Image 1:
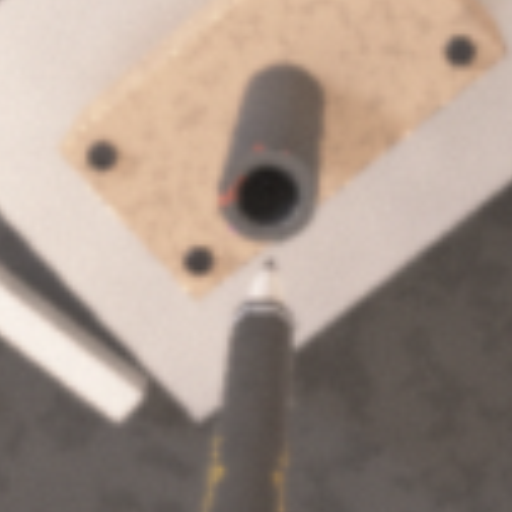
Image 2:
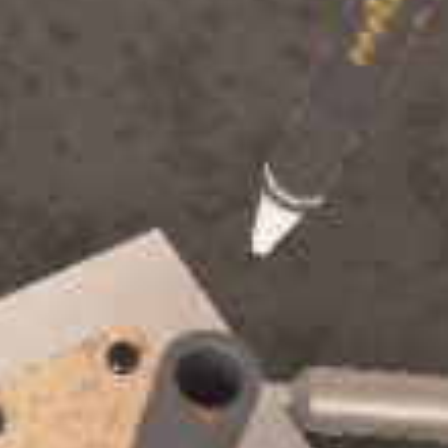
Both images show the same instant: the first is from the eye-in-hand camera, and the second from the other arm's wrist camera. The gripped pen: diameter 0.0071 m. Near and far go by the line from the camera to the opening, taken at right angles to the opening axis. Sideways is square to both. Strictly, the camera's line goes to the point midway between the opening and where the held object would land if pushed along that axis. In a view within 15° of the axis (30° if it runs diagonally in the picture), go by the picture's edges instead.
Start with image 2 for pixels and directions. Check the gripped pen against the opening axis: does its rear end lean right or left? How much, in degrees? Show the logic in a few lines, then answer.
Leading end at (250, 264)
30 mm back along its center line: (331, 115)
If it were straight, that would be at (304, 110)
The difference has a component of 27.0 px right
At about 9.72 px/mm, that's 27.0 / 9.72 = 2.8 mm
Its rear end leans asin(2.8 / 30) = 5° that way, so its leading end points left
So: 5 degrees right
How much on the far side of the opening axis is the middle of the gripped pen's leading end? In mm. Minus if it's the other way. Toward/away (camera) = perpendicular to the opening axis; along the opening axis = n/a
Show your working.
Image 2: leading end at (250, 264), opening at (210, 375)
Image 1: leading end at (270, 261), opening at (267, 197)
Let g be the gap along the axis, d the offset away from image 2's camera, and s the offset to the right in image 2
s ≈ -0.1 mm
In image 2 it looks 13.5 mm out along the axis: 0.51 g + 0.86 d = 13.5
In image 1 it looks 1.6 mm across the axis (right is positive): 1.0 d = 1.6
Solving: g = 23.8 mm, d = 1.6 mm
So: +1.6
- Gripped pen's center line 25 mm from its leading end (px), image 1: (259, 362)
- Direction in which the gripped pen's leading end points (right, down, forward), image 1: [0.03, -0.28, 0.96]
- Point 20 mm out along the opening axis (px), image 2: (240, 293)
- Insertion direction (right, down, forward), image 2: [-0.05, 0.58, 0.81]
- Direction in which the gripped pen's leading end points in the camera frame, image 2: [-0.15, 0.56, 0.81]
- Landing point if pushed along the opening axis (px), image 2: (213, 365)
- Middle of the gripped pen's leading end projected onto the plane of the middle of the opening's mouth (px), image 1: (279, 198)
